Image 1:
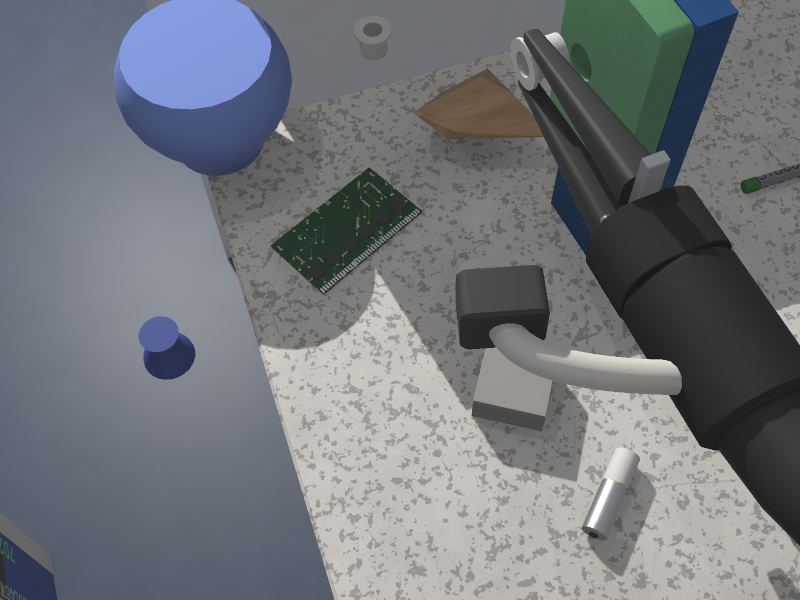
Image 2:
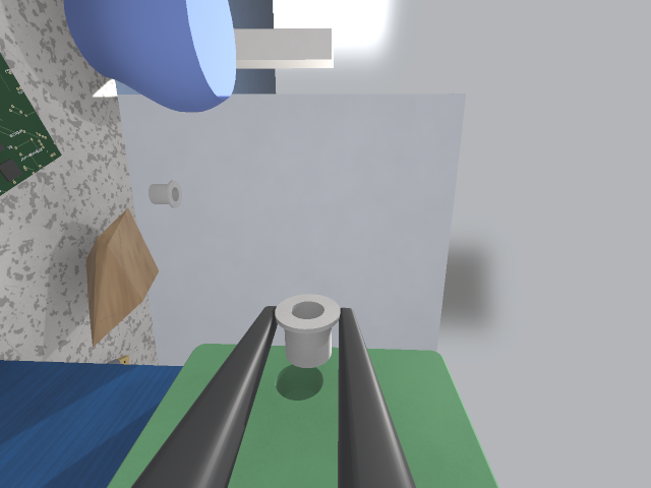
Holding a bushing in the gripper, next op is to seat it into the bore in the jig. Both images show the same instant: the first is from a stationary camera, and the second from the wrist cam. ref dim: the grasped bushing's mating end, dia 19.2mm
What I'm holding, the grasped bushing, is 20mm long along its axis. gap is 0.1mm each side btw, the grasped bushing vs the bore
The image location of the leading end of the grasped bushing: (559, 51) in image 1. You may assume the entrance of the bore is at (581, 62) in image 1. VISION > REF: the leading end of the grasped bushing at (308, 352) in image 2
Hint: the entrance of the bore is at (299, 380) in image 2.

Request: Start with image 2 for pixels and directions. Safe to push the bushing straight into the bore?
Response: No. Swing the bushing's rear end 2° nearer to the camera, pivoting on its leading end. Shift the bushing 4.2 mm to the left and 7.8 mm nearer to the camera. Then push it straight in.
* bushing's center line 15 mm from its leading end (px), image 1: (532, 61)
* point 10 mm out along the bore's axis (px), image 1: (563, 69)
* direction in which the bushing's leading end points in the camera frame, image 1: [0.92, -0.35, 0.18]
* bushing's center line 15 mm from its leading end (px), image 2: (308, 321)
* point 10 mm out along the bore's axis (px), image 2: (298, 361)
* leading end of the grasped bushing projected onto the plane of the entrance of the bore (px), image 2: (309, 366)
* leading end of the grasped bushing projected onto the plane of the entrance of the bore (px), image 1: (573, 46)
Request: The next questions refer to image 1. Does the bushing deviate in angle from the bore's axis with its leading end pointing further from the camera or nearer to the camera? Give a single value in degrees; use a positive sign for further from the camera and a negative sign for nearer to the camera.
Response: -1
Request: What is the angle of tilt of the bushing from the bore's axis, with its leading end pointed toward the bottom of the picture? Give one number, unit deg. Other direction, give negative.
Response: 2
